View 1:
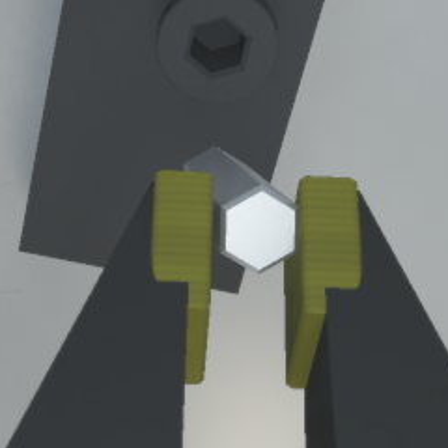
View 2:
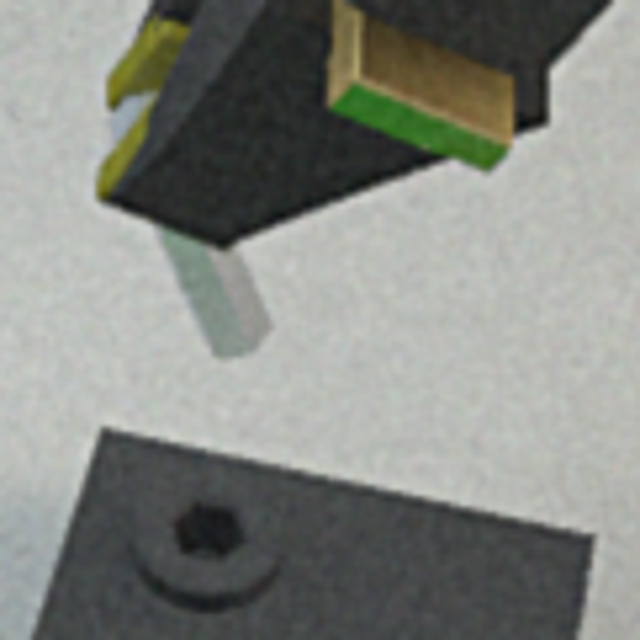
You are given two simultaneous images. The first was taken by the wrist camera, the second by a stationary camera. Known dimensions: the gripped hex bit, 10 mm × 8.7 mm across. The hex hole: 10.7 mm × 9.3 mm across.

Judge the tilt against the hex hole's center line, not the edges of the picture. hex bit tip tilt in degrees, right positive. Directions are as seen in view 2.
20

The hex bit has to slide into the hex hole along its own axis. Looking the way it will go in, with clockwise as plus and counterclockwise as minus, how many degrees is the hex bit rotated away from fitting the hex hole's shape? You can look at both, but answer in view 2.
-11°

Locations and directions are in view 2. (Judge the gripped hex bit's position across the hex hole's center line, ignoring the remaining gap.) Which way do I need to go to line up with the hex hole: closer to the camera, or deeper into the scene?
Deeper into the scene.

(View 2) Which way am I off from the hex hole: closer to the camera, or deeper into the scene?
Closer to the camera.

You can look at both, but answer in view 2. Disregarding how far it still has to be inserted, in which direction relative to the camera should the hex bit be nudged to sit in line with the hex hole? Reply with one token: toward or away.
away

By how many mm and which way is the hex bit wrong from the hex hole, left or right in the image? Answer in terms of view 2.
3.3 mm right

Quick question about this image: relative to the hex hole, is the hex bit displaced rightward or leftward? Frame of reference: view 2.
It's displaced rightward.

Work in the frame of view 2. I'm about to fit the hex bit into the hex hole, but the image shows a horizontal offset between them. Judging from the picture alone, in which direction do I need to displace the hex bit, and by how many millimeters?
Left, 3.3 mm.

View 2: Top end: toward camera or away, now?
away

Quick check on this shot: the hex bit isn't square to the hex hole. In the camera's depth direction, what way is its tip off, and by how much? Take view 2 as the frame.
Toward the camera, 7°
